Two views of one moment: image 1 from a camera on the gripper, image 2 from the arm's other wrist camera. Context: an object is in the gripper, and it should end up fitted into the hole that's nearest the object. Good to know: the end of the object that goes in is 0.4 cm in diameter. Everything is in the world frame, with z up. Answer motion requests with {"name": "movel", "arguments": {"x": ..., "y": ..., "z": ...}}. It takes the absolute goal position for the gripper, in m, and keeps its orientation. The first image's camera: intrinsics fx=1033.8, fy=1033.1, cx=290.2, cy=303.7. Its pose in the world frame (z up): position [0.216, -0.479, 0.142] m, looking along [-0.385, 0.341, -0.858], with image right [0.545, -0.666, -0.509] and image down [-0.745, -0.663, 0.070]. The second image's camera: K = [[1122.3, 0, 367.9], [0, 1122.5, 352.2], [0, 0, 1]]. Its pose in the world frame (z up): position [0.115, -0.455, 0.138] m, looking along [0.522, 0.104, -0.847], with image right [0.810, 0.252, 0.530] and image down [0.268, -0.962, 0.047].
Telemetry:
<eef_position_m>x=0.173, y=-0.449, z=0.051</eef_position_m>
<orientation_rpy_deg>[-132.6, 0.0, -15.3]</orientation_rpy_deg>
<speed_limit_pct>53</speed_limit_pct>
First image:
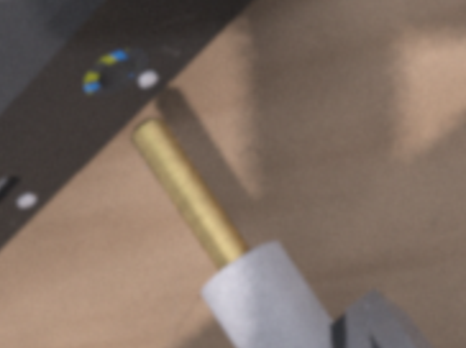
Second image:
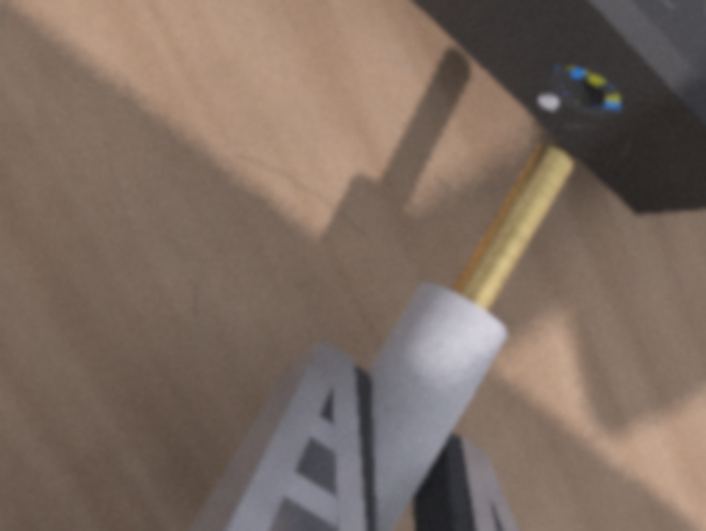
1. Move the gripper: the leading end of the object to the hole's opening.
{"name": "movel", "arguments": {"x": 0.175, "y": -0.442, "z": 0.050}}
